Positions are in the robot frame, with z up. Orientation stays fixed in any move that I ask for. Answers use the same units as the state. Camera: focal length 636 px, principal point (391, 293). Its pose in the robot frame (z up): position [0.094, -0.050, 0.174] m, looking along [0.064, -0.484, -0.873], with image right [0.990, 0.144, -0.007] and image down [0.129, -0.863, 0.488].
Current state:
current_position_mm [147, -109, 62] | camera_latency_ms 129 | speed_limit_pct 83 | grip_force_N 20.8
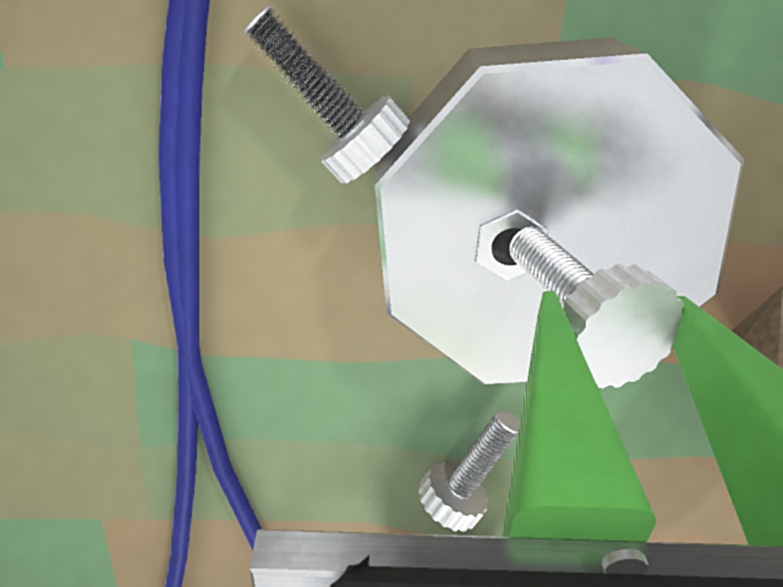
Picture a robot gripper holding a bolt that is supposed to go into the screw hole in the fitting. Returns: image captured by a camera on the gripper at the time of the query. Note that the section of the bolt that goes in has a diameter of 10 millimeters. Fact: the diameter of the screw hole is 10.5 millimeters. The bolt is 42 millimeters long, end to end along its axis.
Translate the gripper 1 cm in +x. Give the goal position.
[157, -109, 62]
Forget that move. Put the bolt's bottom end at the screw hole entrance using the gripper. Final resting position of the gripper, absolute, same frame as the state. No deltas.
[144, -111, 59]
